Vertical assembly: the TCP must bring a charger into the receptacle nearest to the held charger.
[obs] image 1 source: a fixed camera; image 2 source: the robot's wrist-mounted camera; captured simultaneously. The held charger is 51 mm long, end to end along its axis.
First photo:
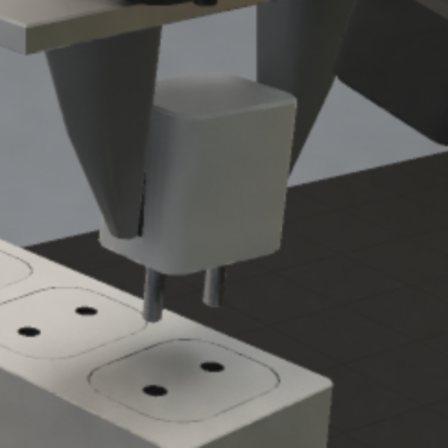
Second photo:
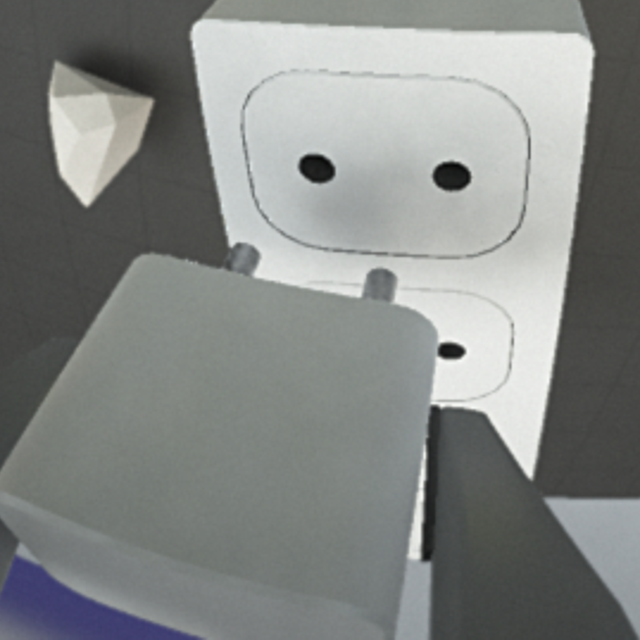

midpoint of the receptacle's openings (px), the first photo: (184, 378)
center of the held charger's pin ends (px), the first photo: (182, 311)
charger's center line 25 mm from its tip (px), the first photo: (193, 205)
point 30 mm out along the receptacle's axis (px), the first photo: (193, 250)
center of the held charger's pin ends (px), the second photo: (313, 264)
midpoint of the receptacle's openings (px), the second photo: (383, 173)
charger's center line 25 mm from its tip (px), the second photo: (260, 409)
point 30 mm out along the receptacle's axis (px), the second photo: (346, 336)
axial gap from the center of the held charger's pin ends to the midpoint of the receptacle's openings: 10.5 mm
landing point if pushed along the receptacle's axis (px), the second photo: (328, 216)
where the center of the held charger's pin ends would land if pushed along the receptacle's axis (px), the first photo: (179, 354)

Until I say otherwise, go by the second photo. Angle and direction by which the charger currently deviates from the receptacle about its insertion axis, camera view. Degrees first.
5° clockwise

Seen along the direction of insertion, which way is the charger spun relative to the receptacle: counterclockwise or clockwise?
It's spun clockwise.

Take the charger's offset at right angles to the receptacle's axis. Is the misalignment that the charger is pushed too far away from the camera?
Yes

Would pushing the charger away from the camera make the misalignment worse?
Yes

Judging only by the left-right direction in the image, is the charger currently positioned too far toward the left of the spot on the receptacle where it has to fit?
Yes

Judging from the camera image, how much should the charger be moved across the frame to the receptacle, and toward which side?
5.9 mm toward the right
